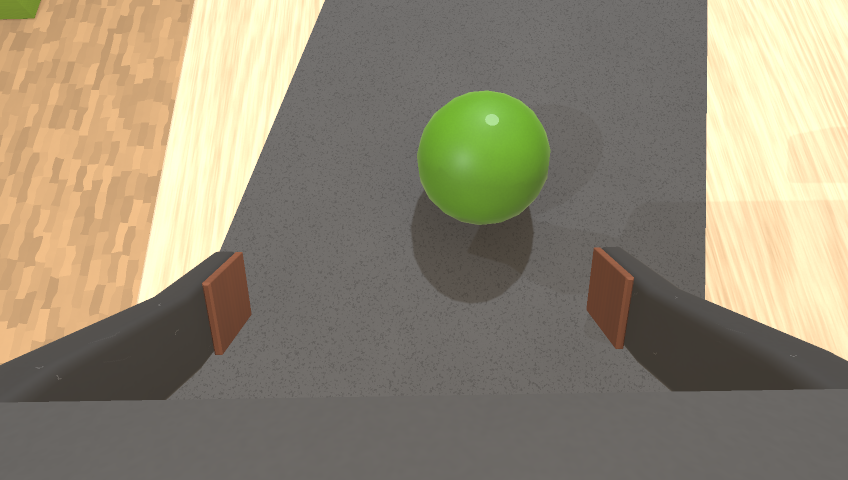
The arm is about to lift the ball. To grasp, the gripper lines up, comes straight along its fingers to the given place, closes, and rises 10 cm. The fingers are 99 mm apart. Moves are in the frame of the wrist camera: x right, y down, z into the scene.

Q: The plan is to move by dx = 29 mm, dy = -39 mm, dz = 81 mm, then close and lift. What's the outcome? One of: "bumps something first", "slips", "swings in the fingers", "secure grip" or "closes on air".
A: secure grip

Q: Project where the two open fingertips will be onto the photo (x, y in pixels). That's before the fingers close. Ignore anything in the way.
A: (377, 183) and (589, 180)
